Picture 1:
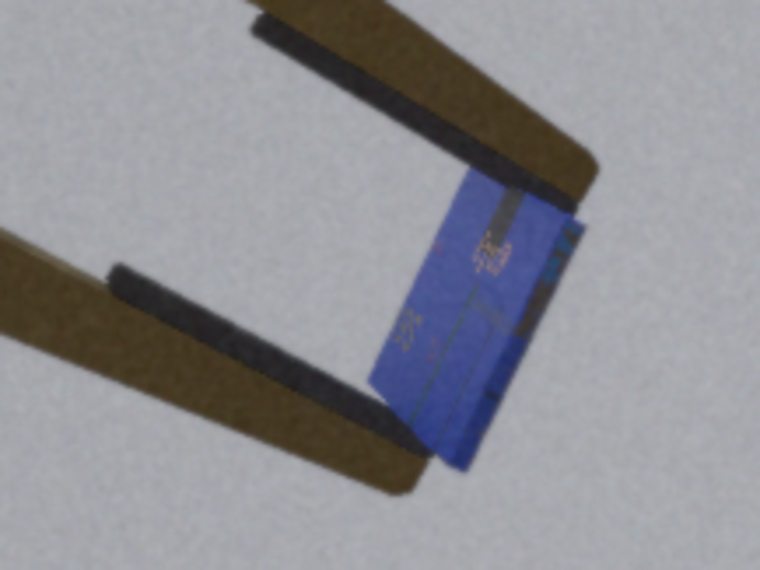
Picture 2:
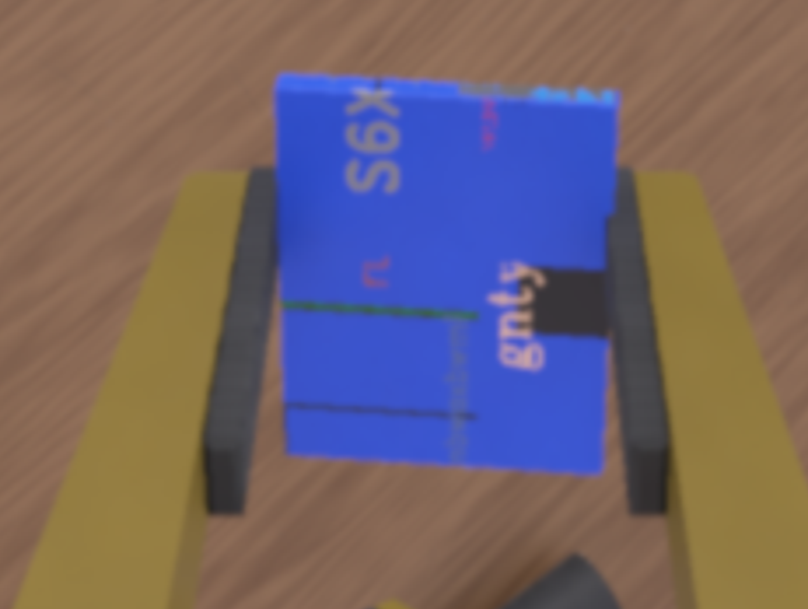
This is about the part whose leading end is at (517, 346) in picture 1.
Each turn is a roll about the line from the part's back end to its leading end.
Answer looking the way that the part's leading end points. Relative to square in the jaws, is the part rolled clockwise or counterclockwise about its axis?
Clockwise

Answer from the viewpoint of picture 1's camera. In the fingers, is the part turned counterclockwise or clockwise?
Counterclockwise

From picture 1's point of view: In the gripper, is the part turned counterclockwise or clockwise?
Counterclockwise
